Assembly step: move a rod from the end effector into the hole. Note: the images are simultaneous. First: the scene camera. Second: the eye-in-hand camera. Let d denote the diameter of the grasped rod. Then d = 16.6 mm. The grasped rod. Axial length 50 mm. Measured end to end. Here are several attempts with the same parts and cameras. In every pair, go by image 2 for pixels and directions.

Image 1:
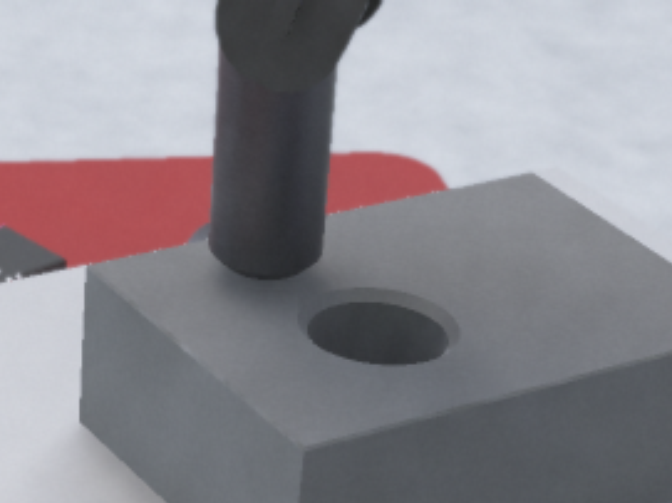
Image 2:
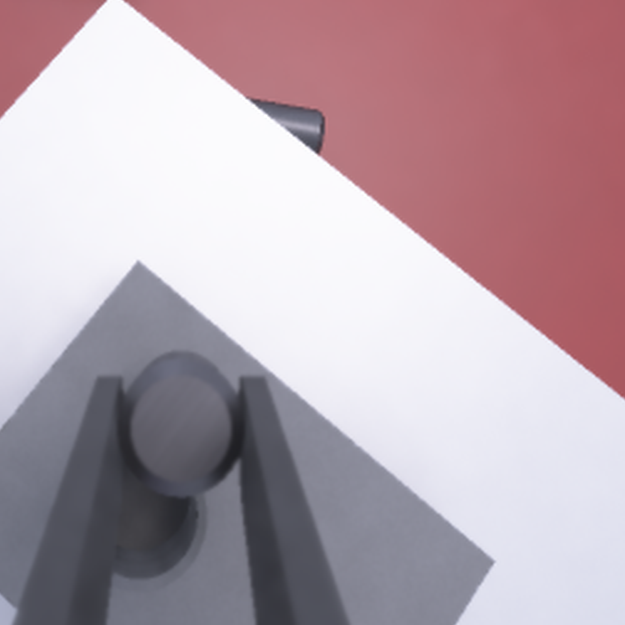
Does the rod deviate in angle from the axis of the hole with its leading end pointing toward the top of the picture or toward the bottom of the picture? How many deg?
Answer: Down, 0.1°
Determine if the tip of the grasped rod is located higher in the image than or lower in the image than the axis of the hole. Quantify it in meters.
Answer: Higher, 0.0196 m

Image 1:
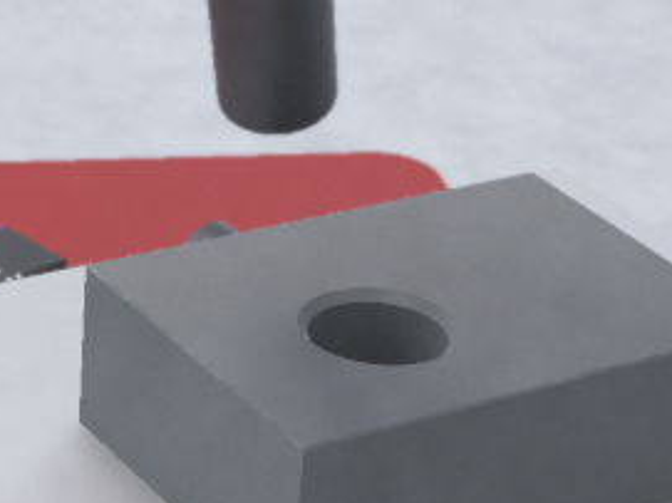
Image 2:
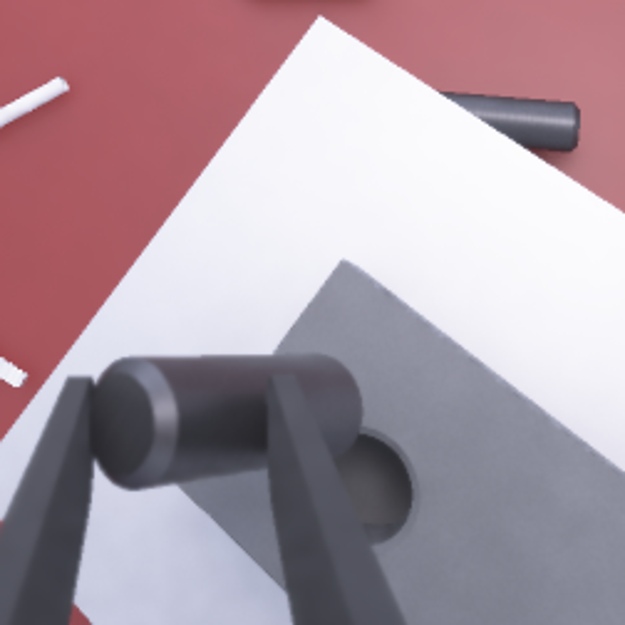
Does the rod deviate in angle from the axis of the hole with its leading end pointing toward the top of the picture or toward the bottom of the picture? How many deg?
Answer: Down, 0.4°
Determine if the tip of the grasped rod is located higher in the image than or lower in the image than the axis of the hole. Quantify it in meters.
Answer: Higher, 0.0175 m

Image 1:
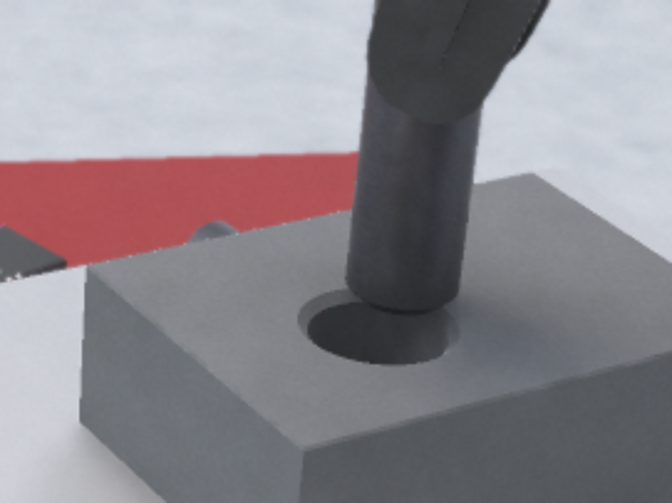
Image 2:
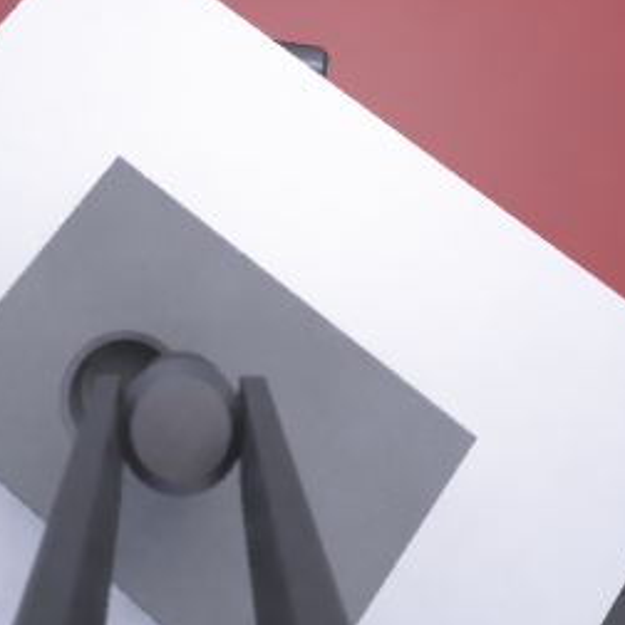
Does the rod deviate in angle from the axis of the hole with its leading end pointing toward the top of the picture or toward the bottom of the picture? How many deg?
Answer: 0.0°
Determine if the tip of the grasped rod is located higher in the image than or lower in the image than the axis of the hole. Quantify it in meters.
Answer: Lower, 0.0002 m

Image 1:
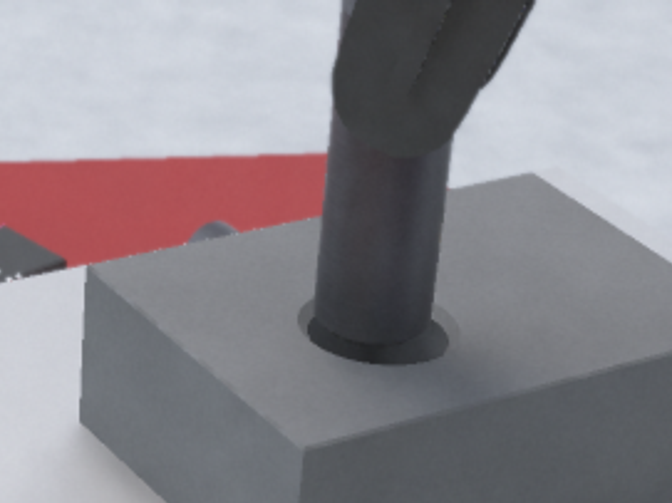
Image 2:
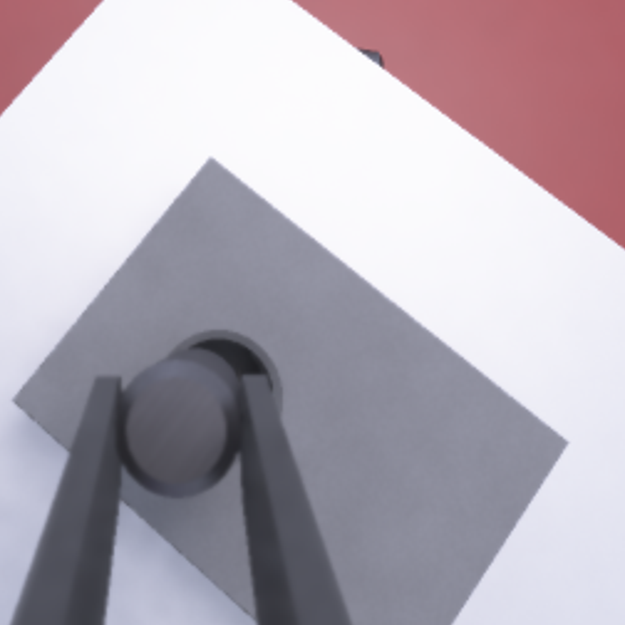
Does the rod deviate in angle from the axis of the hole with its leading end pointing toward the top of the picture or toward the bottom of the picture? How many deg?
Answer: Up, 0.7°
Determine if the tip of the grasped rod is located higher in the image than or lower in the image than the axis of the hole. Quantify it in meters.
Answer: Higher, 0.0002 m

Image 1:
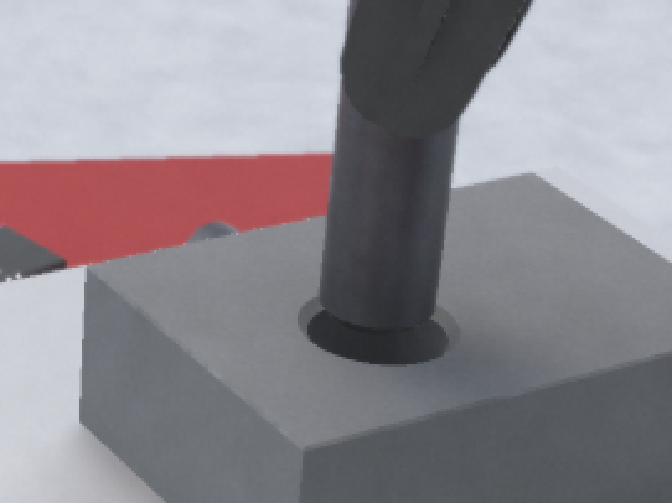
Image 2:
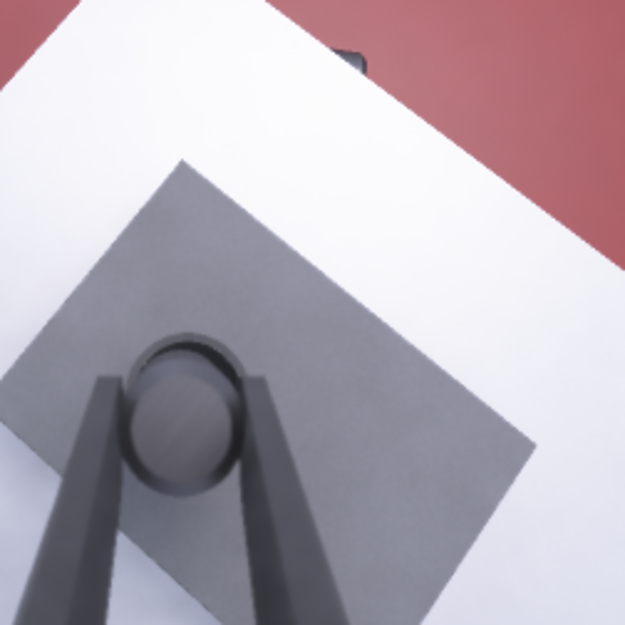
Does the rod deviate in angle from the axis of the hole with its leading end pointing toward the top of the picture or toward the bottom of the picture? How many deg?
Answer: Up, 0.1°
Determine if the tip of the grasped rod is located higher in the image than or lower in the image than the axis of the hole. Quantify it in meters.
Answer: Higher, 0.0003 m
